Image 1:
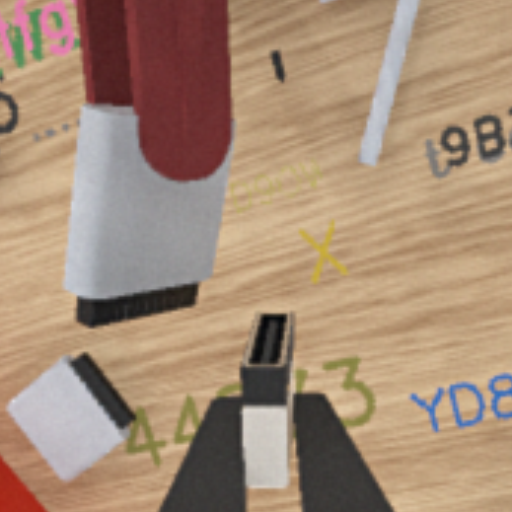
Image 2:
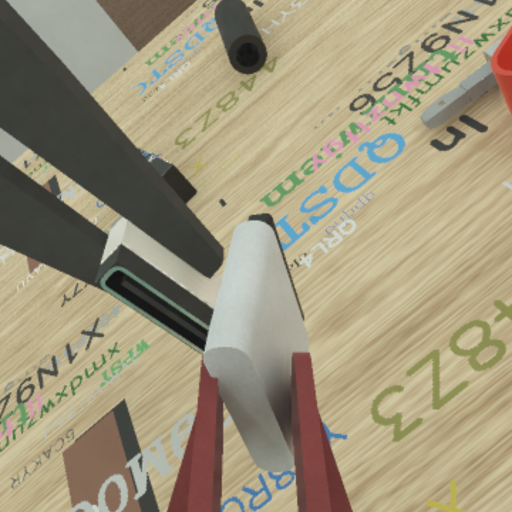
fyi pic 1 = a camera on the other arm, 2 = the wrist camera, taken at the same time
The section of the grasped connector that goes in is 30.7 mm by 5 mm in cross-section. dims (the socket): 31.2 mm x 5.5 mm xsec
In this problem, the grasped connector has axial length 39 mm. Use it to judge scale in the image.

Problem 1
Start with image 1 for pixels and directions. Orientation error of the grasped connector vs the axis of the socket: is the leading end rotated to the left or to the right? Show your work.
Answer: Leading end at (139, 312)
20 mm back along its center line: (152, 214)
If it were straight, that would be at (129, 212)
The difference has a component of 22.4 px to the right
At about 5.32 px/mm, that's 22.4 / 5.32 = 4.2 mm
Its tail end leans asin(4.2 / 20) = 12° that way, so its leading end points to the left
Answer: left
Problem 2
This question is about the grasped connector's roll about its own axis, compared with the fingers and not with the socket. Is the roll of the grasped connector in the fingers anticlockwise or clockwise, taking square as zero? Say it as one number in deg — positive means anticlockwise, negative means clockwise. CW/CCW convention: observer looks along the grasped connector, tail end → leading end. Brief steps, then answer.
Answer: Across its leading end, its midline runs from (130, 308) to (148, 317)
Square in the fingers, that would run from (132, 308) to (145, 317)
So it's rolled about 15° anticlockwise
Answer: 15
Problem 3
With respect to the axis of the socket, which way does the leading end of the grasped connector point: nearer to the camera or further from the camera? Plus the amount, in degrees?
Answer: 2 degrees further
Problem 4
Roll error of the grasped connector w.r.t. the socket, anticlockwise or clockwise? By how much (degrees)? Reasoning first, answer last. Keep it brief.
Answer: Across its leading end, its midline runs from (130, 308) to (148, 317)
Matched to the socket, that would run from (126, 310) to (151, 315)
So it's rolled about 32° clockwise
Answer: 32 degrees clockwise
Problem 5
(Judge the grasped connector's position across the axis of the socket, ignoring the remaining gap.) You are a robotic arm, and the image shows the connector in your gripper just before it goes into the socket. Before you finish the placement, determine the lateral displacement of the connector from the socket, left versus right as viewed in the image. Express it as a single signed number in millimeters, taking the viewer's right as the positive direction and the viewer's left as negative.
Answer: -24.9 mm
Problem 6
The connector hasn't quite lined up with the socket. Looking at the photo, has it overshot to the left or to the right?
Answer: It has overshot to the left.
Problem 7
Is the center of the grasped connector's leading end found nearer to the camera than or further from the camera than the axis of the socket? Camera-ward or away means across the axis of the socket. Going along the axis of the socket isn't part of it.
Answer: further
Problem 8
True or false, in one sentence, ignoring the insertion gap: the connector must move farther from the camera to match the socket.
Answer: False, it must not move farther from the camera.
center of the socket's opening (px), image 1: (269, 337)
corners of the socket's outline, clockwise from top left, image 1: (261, 313), (287, 313), (279, 365), (247, 365)
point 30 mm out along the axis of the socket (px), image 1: (264, 176)
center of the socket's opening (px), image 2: (167, 315)
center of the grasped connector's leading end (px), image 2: (278, 270)
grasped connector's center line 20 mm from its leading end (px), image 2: (266, 338)
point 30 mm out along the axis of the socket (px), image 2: (154, 408)
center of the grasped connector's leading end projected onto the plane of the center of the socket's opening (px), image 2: (277, 264)
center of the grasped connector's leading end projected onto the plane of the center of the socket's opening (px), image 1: (140, 323)
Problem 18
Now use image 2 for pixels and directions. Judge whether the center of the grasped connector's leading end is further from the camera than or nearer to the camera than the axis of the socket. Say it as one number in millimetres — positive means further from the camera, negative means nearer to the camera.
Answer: -15.2
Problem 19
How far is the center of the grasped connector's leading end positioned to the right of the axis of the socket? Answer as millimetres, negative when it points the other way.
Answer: 23.7
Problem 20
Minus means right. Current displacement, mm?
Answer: -23.7 mm
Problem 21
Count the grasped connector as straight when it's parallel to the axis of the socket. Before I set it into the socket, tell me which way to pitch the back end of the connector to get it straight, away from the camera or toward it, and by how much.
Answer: Toward the camera by 9°
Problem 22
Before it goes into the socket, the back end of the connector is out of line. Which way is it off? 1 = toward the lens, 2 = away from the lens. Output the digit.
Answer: 2
